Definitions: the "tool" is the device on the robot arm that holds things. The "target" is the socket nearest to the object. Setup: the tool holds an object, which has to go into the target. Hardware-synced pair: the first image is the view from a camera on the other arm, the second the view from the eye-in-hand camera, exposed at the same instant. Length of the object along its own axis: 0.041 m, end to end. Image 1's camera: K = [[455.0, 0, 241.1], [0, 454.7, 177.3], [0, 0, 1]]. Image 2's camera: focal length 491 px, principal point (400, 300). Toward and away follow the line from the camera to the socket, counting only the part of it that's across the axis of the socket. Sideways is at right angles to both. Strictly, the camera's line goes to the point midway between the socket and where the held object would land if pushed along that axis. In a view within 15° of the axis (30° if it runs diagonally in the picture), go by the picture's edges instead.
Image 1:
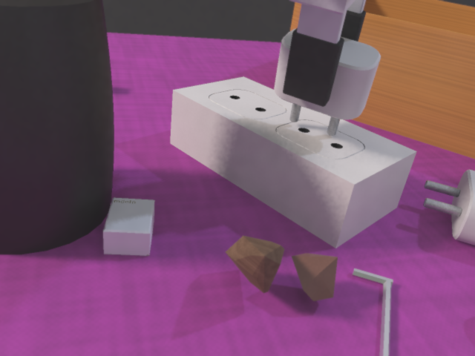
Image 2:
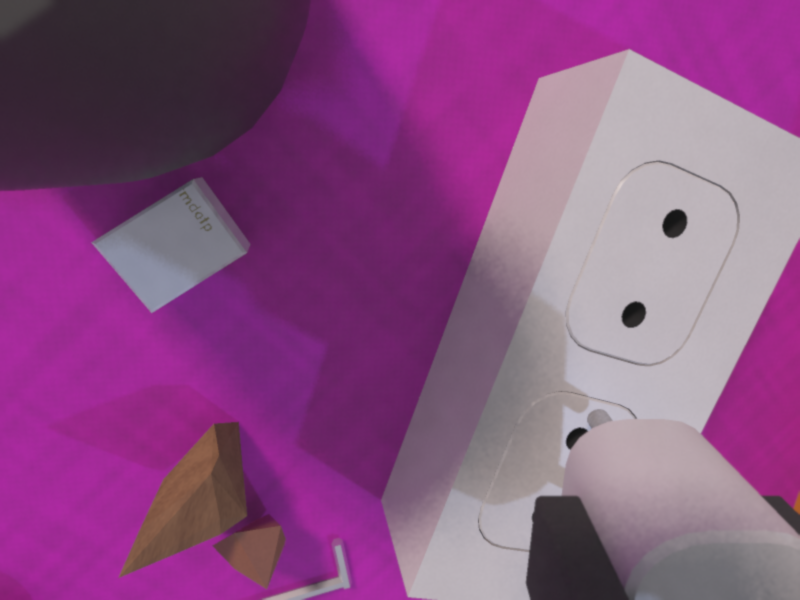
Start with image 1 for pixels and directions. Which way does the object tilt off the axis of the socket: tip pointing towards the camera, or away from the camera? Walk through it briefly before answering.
If it were straight, the object would be seen about 68° from end-on
It's seen about 55° from end-on
Its back end leans 68 - 55 = 13° towards the camera, so its tip points away from the camera
So: away
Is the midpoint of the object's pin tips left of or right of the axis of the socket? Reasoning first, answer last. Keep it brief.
Tip at (312, 126), socket at (319, 137)
Gap along the axis ≈ 2.0 mm
Pushed straight in, it lands at (311, 130)
Its miss has a component of 9.8 px left
Scale that way ≈ 2.15 px/mm
Offset = 9.8 / 2.15 = 4.6 mm
So: left
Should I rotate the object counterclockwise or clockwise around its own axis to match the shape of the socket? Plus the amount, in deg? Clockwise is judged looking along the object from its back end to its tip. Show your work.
Across its tip, its midline runs from (289, 118) to (335, 135)
Matched to the socket, that would run from (294, 115) to (331, 138)
So it's rolled about 20° counterclockwise
So: 20° clockwise
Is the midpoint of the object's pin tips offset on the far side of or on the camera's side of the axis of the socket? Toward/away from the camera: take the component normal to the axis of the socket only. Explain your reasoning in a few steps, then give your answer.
Image 1: tip at (312, 126), socket at (319, 137)
Image 2: tip at (590, 456), socket at (560, 477)
Let g be the gap along the axis, d the offset away from image 1's camera, and s the offset to the right in image 1
s ≈ -4.6 mm
In image 1 it looks 4.3 mm out along the axis: 0.92 g + 0.39 d = 4.3
In image 2 it looks 7.8 mm across the axis (right is positive): 0.9 d - 0.45 s = 7.8
Solving: g = 2.0 mm, d = 6.4 mm
So: far side
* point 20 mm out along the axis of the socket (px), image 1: (329, 96)
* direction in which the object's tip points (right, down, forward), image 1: [-0.08, 0.73, 0.68]
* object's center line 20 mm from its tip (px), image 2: (633, 530)
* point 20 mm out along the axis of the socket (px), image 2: (619, 547)
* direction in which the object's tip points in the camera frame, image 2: [0.00, -0.34, 0.94]
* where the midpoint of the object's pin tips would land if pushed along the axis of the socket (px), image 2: (585, 450)
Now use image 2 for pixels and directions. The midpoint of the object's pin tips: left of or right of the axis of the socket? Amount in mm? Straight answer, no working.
7.9 mm right
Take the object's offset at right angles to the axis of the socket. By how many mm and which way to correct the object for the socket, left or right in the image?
7.9 mm left
